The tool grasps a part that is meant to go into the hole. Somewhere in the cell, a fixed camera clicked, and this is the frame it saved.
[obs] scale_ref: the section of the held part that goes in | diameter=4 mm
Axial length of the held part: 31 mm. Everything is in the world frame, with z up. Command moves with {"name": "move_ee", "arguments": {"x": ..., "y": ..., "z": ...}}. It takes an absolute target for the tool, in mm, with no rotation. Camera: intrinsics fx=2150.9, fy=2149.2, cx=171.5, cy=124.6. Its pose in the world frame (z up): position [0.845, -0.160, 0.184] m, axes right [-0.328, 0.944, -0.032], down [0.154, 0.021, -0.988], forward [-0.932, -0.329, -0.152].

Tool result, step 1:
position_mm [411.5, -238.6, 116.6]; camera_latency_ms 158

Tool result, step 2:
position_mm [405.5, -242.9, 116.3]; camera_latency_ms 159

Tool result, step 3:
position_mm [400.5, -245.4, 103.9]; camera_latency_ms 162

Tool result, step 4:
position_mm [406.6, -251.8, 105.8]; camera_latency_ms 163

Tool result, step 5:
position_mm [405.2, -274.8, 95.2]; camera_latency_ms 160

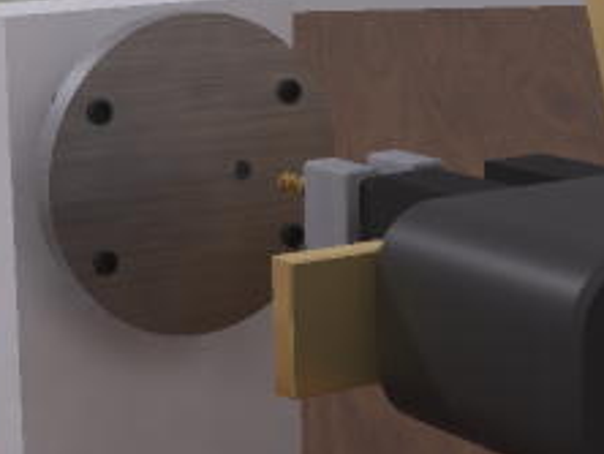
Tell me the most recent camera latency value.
160 ms
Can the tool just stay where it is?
{"name": "move_ee", "arguments": {"x": 405.2, "y": -274.8, "z": 95.2}}
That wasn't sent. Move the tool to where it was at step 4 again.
{"name": "move_ee", "arguments": {"x": 406.6, "y": -251.8, "z": 105.8}}
